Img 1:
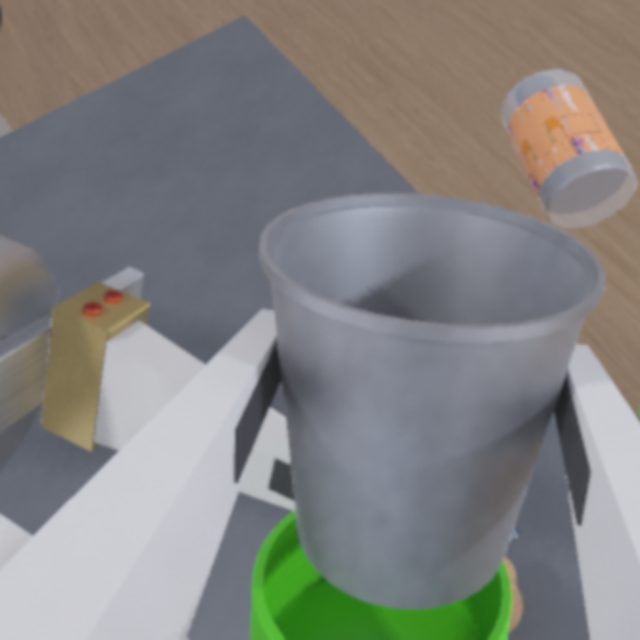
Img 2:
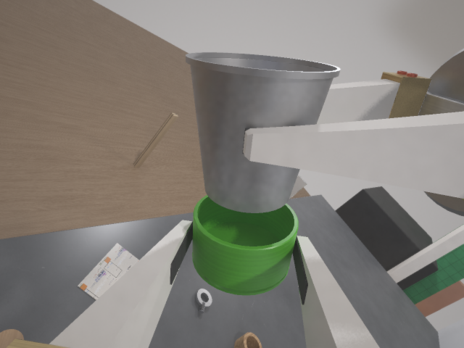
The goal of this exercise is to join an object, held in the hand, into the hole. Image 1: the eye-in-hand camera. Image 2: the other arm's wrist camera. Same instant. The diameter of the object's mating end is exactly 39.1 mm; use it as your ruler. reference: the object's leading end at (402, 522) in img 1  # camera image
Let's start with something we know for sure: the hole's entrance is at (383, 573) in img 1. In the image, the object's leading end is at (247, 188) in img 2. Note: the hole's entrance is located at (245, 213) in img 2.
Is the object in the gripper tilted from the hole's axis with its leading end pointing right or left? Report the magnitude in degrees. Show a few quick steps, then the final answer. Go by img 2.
Leading end at (247, 188)
50 mm back along its center line: (260, 75)
If it were straight, that would be at (260, 75)
The difference has a component of 0.7 px left
At about 2.61 px/mm, that's 0.7 / 2.61 = 0.3 mm
Its back end leans asin(0.3 / 50) = 0° that way
Final answer: 0°
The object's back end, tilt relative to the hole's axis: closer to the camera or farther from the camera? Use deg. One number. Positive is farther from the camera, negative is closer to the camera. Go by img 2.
0
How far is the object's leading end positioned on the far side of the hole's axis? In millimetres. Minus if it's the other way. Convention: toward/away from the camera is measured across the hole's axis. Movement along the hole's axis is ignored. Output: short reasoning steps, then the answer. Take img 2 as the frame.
Img 2: leading end at (247, 188), hole at (245, 213)
Img 1: leading end at (402, 522), hole at (383, 573)
Let g be the gap along the axis, d the offset away from img 2's camera, and s the offset to the right in img 2
s ≈ -0.8 mm
In img 2 it looks 11.3 mm out along the axis: 0.83 g + 0.56 d = 11.3
In img 1 it looks 2.6 mm across the axis (right is positive): 0.97 d - 0.25 s = 2.6
Solving: g = 11.9 mm, d = 2.5 mm
Final answer: 2.5
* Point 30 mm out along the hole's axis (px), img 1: (396, 439)
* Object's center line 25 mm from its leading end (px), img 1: (414, 406)
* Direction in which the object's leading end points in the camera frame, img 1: [-0.09, 0.96, 0.28]
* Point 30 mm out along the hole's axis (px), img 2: (253, 155)
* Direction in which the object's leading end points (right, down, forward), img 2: [-0.08, 0.89, 0.45]
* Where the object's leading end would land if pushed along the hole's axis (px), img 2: (244, 210)
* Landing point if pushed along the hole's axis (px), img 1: (397, 574)
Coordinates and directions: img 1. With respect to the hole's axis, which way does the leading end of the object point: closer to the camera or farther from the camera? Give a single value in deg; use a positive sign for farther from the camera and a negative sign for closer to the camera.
0
